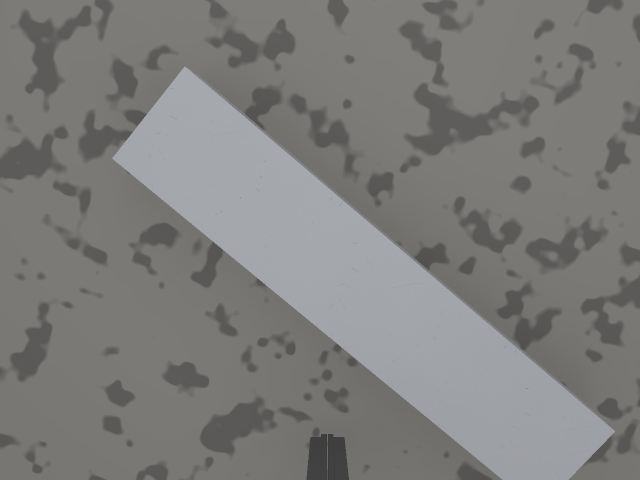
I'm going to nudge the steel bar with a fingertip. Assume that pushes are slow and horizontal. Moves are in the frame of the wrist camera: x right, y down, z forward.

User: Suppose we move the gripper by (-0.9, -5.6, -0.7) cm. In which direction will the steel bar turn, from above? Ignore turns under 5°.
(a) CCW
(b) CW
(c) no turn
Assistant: b

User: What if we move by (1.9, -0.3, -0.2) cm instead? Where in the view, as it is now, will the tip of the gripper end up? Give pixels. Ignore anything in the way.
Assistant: (400, 448)
